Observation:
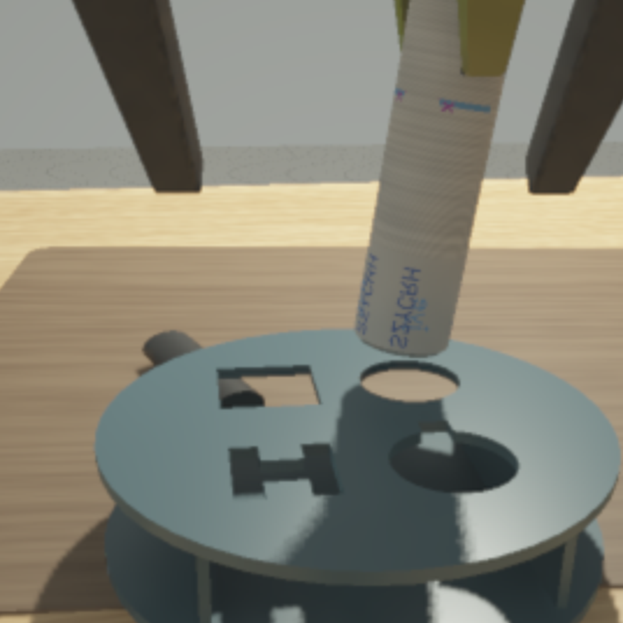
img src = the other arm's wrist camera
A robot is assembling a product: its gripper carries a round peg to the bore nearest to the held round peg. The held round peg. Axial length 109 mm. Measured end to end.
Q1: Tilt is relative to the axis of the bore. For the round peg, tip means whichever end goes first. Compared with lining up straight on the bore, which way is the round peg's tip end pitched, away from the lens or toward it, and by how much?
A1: Toward the lens, 3.4°

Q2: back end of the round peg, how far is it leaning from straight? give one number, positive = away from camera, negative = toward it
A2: +3.4°

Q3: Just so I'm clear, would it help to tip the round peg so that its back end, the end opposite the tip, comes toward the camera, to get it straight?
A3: Yes

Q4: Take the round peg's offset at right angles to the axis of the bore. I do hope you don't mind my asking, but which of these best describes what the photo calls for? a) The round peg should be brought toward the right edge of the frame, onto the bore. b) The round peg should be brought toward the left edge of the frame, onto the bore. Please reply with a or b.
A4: a

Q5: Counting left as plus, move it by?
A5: -3.9 mm

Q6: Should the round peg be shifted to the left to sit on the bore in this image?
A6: No

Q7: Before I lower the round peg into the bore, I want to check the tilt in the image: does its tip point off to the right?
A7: No

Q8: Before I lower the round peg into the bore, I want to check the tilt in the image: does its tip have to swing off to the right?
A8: Yes
